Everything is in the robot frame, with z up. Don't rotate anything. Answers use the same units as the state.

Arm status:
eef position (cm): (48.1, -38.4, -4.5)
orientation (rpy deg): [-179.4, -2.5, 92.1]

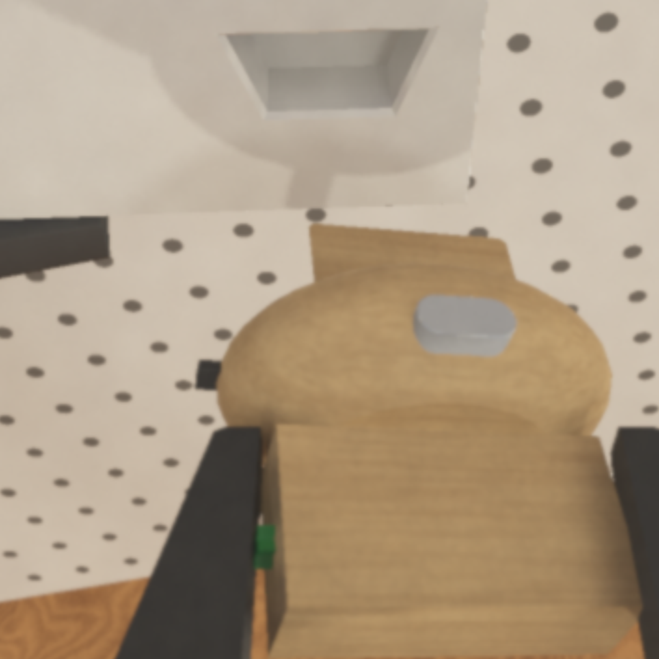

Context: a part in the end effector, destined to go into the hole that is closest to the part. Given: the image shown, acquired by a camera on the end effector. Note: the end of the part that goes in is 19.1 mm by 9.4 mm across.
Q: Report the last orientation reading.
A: [-179.4, -2.5, 92.1]
